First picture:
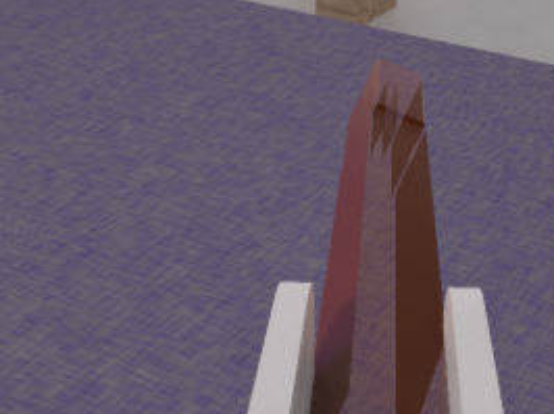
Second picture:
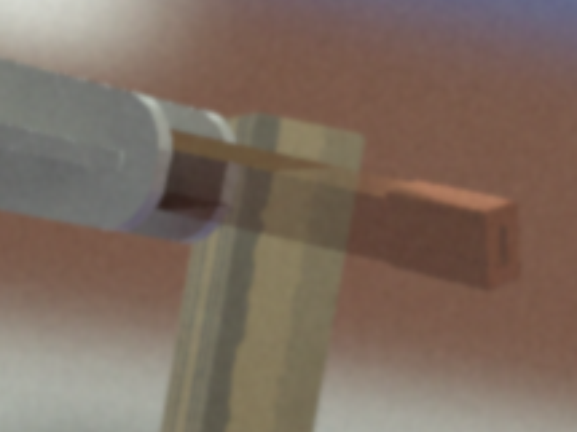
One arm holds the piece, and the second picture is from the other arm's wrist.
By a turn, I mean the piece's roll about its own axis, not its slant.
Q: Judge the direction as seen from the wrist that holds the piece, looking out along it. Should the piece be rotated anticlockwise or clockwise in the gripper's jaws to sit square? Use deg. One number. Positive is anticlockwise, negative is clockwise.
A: 22

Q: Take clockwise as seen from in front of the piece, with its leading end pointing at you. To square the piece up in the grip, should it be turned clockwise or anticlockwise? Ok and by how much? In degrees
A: 22 degrees clockwise

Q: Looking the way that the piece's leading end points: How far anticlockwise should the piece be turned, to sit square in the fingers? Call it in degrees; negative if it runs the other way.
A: 22

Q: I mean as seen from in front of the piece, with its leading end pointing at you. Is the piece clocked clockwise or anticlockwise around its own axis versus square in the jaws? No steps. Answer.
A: anticlockwise

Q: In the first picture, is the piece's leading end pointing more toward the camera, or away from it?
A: away
